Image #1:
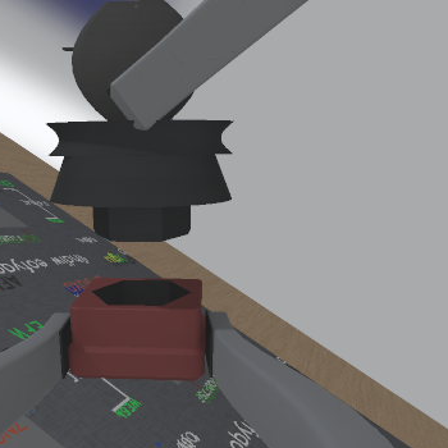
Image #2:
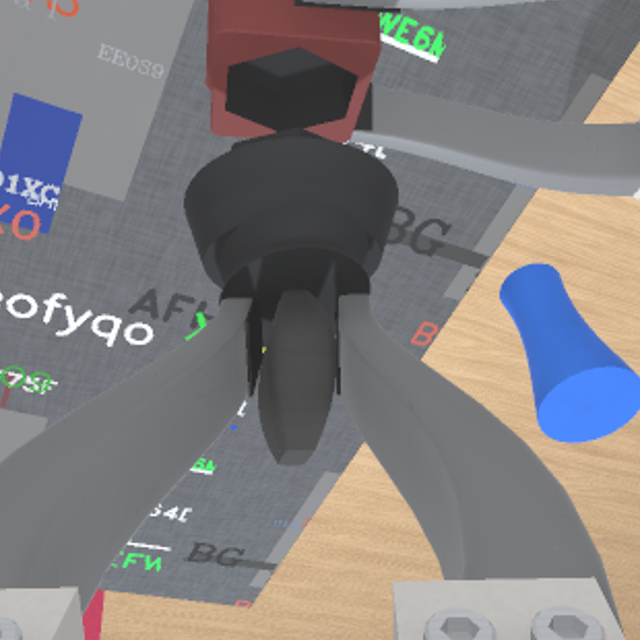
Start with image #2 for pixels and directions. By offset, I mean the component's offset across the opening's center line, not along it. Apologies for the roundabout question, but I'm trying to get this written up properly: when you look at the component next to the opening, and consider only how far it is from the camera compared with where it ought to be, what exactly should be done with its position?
Move it farther from the camera
